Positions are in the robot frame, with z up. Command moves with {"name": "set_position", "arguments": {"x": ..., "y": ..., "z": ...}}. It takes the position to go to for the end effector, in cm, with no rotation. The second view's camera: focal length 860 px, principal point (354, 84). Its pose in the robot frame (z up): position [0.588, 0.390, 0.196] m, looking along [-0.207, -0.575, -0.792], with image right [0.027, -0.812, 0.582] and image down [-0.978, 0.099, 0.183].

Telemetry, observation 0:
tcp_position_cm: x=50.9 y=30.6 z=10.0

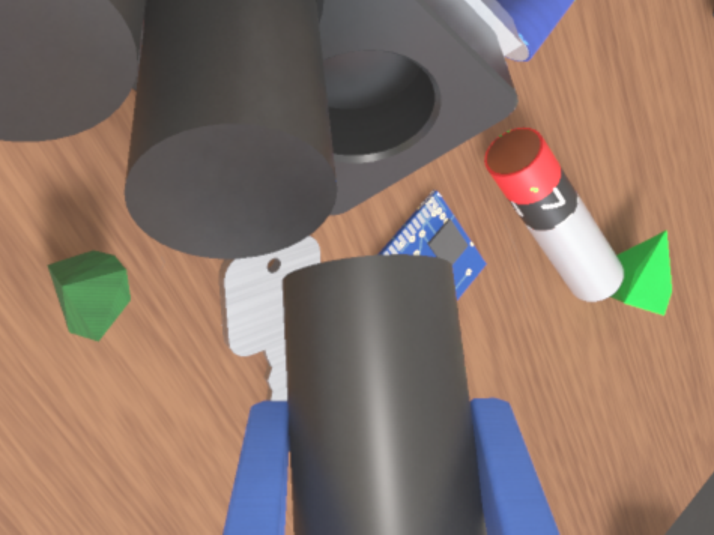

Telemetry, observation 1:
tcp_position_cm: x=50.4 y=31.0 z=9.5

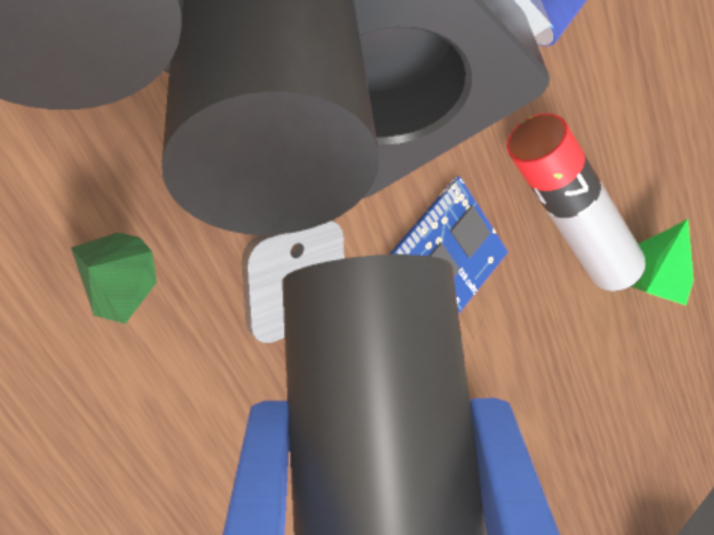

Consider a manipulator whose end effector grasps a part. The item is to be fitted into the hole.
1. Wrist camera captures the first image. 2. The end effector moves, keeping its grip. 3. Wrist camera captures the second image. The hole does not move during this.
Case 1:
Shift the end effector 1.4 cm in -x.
{"name": "set_position", "arguments": {"x": 49.0, "y": 31.0, "z": 9.5}}
